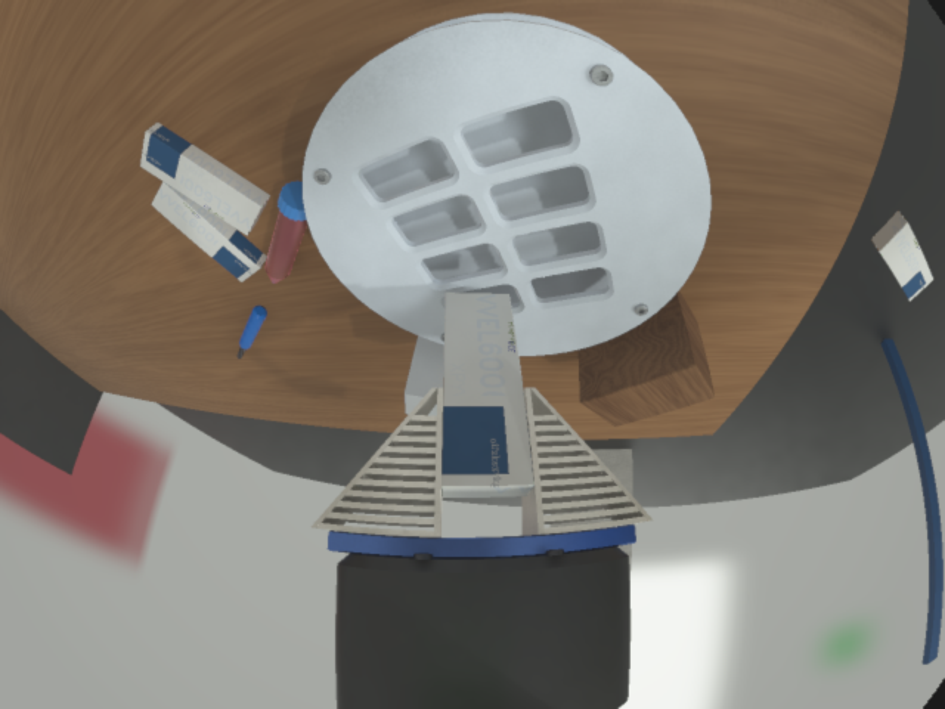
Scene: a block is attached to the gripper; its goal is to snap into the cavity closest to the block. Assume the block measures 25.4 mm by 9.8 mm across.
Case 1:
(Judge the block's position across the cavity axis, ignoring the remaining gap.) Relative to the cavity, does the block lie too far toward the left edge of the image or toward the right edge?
It lies too far toward the left edge.
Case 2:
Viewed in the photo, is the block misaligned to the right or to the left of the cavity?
Left
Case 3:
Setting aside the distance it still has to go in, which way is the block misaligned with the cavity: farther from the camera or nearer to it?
Nearer
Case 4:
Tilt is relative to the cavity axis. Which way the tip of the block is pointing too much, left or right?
It points too much to the left.
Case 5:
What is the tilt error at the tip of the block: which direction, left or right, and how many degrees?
Left, 8°
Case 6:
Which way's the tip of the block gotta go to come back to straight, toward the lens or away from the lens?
Toward
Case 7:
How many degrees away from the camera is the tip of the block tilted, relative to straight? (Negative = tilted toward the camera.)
8°
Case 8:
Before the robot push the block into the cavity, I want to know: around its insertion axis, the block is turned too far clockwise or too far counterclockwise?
Too far clockwise
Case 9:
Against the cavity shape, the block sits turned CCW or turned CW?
CW
